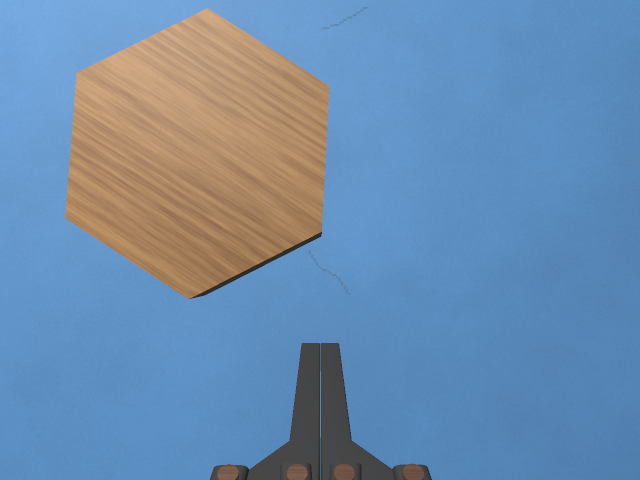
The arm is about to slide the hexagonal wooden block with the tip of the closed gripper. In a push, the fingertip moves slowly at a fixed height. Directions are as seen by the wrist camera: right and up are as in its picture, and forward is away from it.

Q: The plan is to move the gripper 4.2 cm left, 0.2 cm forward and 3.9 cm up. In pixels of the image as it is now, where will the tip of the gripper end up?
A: [180, 233]

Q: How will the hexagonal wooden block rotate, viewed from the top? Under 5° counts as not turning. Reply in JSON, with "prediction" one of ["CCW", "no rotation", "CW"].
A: {"prediction": "CW"}
